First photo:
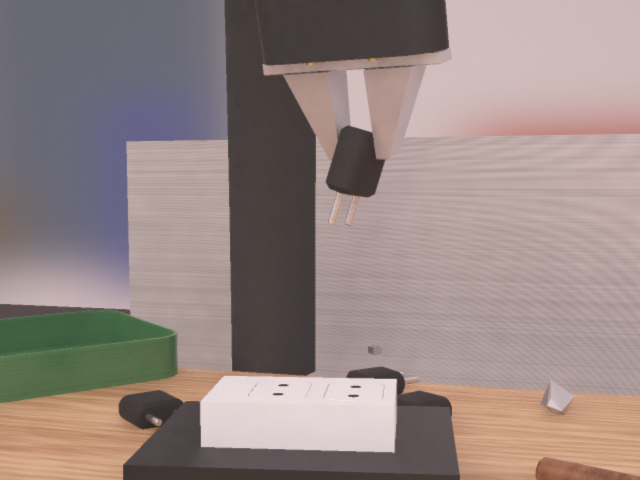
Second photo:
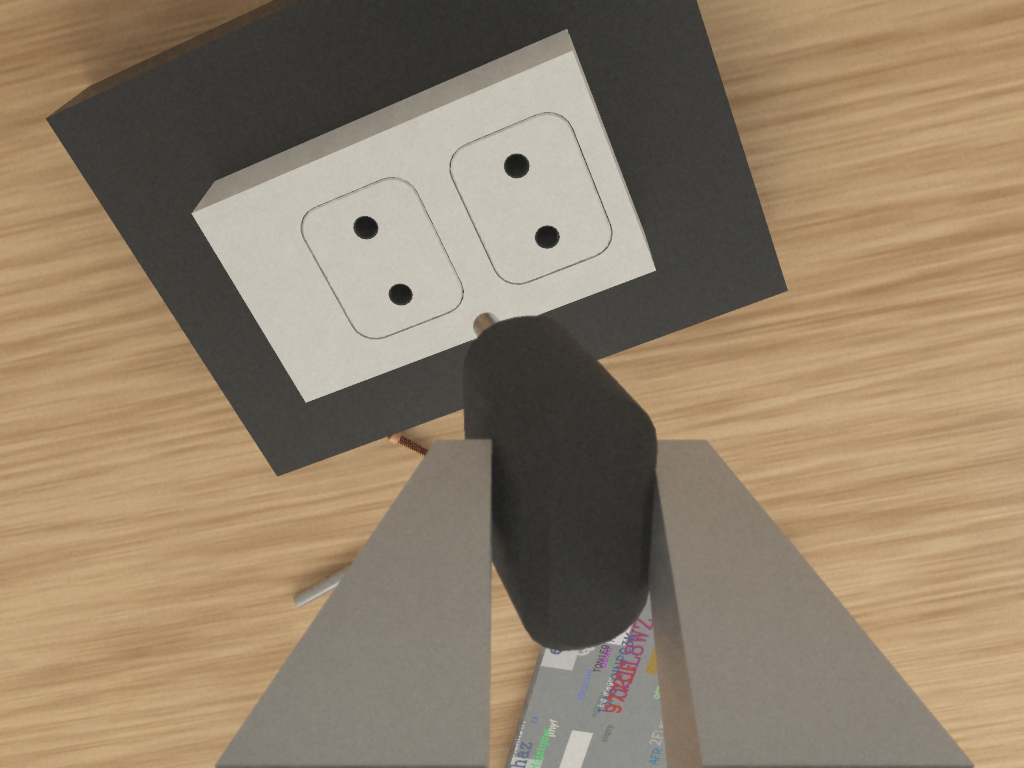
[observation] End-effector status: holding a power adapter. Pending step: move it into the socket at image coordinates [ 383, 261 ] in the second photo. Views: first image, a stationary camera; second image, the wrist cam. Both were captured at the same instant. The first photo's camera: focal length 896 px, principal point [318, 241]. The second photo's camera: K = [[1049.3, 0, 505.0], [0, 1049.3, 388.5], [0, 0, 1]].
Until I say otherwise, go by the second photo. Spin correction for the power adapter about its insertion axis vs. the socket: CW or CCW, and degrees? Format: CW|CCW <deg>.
CCW 22.9

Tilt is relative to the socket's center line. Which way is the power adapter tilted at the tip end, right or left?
Left

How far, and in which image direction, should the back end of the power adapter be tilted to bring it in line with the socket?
15.1° to the left

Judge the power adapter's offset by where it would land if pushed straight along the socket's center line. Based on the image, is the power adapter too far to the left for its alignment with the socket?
No

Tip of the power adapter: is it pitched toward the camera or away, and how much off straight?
Away, 8.0°

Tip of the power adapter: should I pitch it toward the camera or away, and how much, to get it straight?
Toward, 8.0°

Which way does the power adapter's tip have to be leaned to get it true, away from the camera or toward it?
Toward

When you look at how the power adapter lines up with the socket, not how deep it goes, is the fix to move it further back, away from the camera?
Yes

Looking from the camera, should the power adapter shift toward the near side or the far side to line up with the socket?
Far side

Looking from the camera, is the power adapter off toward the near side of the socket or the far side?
Near side
